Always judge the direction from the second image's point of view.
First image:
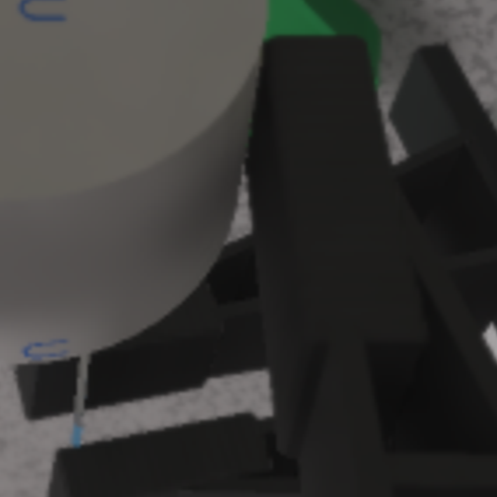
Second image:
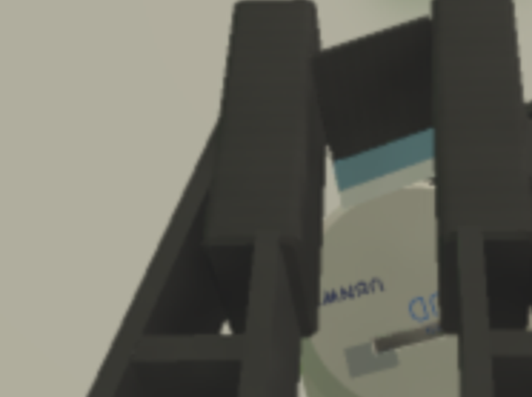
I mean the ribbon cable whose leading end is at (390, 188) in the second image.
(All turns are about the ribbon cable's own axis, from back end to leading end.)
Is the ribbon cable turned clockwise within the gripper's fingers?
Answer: No
